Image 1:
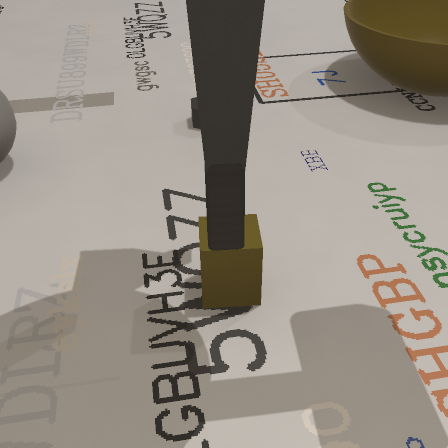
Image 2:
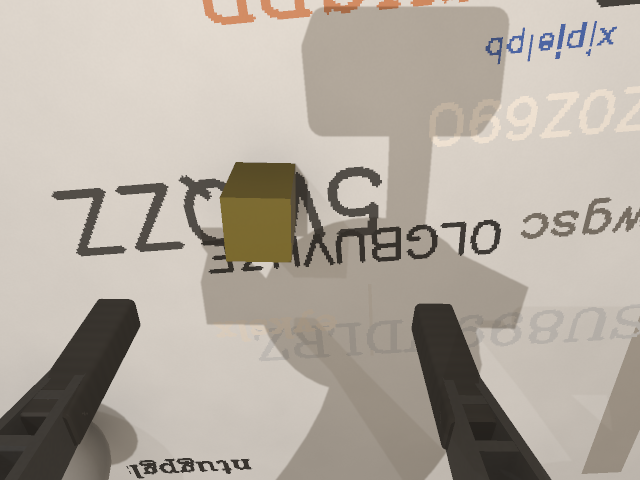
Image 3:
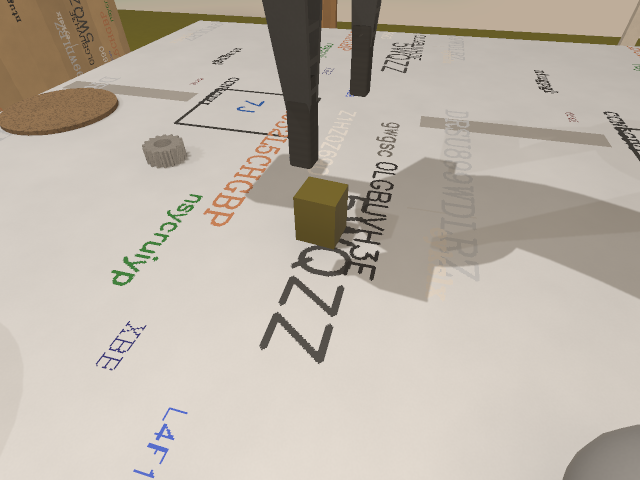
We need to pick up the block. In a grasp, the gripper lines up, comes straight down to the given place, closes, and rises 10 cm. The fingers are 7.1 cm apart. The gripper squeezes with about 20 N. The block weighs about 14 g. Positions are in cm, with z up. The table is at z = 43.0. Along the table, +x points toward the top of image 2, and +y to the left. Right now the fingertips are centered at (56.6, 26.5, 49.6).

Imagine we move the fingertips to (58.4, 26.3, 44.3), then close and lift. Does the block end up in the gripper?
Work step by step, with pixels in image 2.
Open fingertips: (187, 171) and (395, 175)
Their height above the table: 1.3 cm
Way in: clear.
The fingers overlap it by 1.7 cm from their tips.
They only catch its edge, so the first finger pushes it aside.
Answer: No

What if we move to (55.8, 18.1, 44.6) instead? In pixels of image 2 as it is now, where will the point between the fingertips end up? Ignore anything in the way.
(518, 244)

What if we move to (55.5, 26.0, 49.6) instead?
(294, 346)

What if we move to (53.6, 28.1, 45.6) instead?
(246, 307)

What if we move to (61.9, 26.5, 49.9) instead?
(260, 117)

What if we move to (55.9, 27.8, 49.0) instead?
(230, 322)

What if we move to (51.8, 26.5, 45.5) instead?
(291, 340)

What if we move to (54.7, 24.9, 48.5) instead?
(335, 340)

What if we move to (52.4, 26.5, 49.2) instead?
(283, 409)
